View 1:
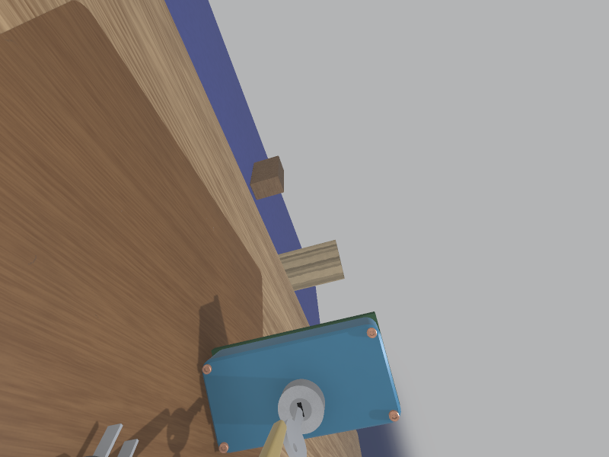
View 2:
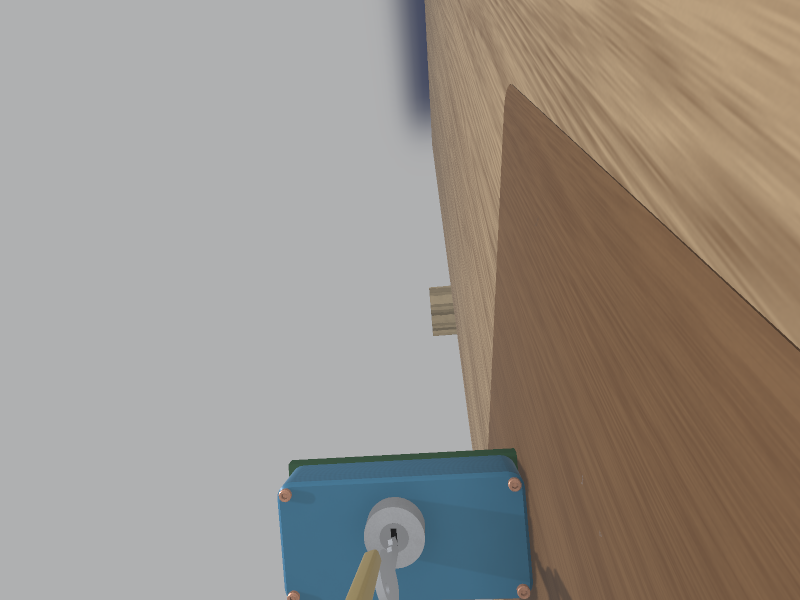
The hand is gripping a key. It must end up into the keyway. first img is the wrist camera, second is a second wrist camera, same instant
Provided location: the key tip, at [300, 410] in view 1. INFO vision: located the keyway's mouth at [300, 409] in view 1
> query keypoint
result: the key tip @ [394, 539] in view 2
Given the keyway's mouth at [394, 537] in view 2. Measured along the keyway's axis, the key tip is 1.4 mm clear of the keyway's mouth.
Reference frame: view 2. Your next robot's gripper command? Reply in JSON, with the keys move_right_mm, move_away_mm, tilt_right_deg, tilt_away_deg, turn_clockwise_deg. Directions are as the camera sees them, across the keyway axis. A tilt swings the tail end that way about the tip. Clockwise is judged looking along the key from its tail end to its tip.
{"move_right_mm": 0.0, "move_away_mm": 0.0, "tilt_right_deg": 2, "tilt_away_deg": 2, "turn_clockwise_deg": 17}
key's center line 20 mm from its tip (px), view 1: [296, 430]
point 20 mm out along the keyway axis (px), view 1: [295, 428]
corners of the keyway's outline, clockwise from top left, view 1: [296, 402], [301, 402], [304, 416], [300, 417]
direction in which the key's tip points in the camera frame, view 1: [0.10, 0.03, 0.99]
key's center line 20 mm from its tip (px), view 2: [388, 565]
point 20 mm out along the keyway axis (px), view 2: [390, 565]
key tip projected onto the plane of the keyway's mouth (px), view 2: [394, 537]
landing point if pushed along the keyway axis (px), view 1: [300, 409]
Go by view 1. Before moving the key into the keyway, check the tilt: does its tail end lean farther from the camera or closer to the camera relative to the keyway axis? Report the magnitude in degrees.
1.2 degrees farther
